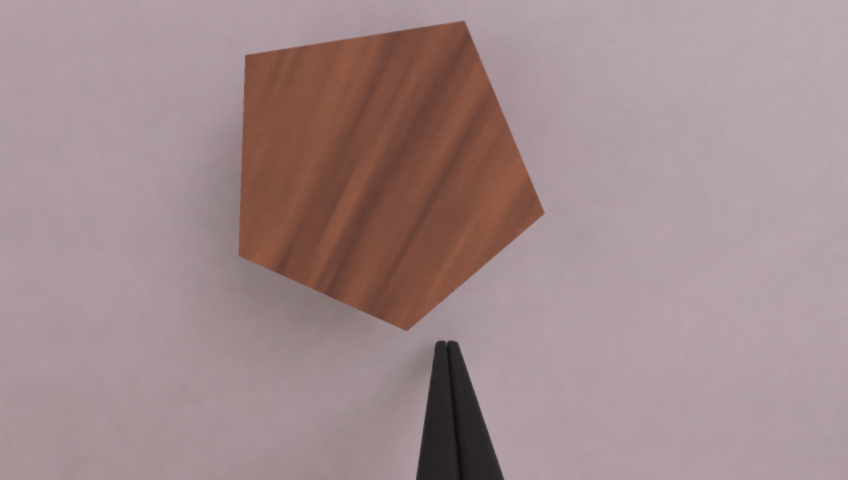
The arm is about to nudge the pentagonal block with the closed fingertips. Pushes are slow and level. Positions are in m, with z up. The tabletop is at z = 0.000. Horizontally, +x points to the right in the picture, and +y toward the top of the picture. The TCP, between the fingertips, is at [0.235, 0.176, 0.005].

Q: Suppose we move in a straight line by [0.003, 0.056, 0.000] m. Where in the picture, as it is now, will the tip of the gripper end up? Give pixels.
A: [461, 165]

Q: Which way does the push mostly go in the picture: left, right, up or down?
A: up

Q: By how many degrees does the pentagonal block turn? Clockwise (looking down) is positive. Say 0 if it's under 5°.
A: -23
